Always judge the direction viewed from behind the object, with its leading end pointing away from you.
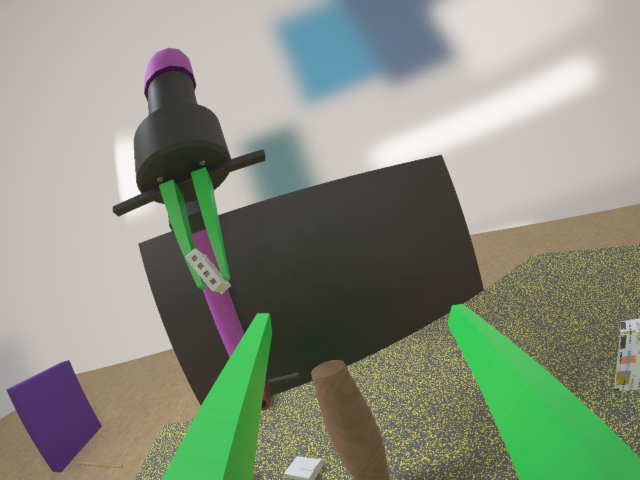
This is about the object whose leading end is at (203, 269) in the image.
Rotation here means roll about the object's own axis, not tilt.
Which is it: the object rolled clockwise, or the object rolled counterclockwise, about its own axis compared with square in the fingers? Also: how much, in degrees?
Clockwise, 20°

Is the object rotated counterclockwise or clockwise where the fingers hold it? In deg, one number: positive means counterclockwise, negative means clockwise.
-20
